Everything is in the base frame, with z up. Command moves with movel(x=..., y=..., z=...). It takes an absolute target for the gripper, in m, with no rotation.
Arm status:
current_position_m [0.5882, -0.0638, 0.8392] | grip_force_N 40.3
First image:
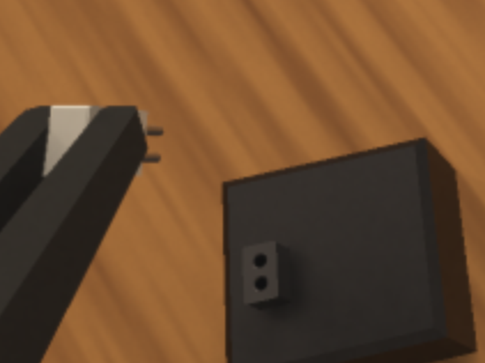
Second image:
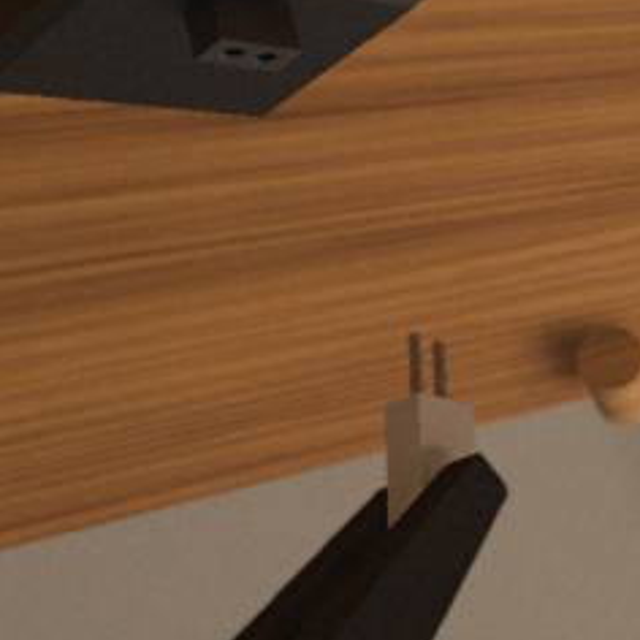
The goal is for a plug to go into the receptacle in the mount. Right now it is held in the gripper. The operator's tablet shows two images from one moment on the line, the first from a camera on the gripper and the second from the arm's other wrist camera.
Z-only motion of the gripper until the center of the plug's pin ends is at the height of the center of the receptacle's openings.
movel(x=0.5882, y=-0.0638, z=0.8048)
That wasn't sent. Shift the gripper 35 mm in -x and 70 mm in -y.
movel(x=0.5532, y=-0.1338, z=0.8392)
